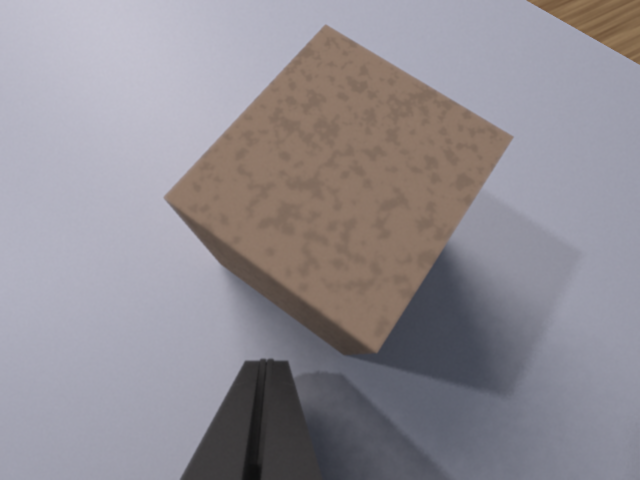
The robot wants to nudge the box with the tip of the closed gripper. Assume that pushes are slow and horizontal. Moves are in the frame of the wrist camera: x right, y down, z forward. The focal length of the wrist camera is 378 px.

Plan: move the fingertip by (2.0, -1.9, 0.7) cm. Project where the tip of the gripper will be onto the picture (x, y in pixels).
(333, 307)

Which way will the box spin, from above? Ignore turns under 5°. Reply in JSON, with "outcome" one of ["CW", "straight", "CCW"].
{"outcome": "CCW"}

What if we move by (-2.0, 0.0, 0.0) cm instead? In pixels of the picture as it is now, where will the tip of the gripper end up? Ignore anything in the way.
(203, 373)
